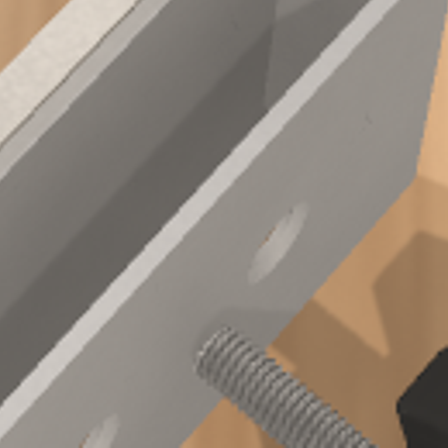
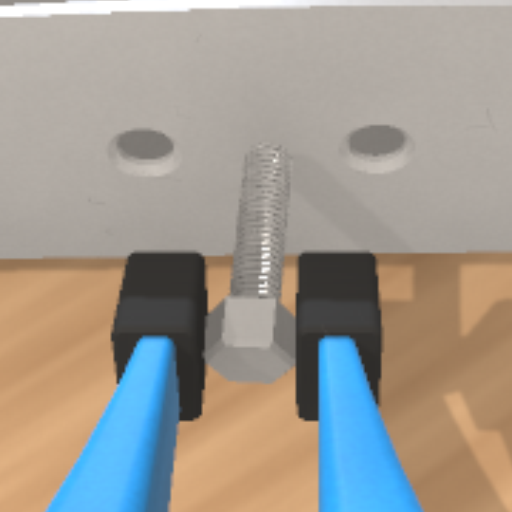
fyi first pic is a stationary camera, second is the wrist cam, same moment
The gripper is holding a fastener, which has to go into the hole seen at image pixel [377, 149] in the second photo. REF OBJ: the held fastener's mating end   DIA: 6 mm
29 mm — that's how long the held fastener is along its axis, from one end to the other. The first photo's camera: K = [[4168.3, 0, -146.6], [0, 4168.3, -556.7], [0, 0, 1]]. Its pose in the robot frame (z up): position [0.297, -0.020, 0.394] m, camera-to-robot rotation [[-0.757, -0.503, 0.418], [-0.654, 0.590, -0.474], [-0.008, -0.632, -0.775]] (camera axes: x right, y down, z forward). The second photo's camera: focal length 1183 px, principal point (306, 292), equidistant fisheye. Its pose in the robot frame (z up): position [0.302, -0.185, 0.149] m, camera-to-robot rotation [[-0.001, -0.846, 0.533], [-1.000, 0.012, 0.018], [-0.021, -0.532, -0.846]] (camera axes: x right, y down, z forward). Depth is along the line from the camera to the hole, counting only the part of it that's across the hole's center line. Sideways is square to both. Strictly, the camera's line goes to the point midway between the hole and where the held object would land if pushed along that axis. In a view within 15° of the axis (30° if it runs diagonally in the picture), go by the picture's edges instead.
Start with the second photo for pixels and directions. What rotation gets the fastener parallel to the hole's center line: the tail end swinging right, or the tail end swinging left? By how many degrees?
3° right
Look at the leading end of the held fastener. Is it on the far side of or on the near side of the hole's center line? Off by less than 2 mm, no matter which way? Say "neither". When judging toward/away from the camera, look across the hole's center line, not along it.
neither
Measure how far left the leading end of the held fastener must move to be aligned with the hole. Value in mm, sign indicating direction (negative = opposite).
-13.5
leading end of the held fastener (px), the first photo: (211, 347)
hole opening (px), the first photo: (277, 243)
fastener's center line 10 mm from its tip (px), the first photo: (292, 415)
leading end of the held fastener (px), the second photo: (268, 157)
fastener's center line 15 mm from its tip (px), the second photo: (258, 259)
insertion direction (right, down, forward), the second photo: [0.00, -0.85, 0.53]
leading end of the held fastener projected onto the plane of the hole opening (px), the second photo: (268, 143)
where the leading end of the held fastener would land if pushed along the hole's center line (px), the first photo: (192, 332)
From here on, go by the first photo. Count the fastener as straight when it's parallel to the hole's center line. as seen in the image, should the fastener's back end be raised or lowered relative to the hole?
it should be raised.
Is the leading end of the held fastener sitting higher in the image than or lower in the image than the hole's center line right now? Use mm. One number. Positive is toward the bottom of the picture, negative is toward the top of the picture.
11.6
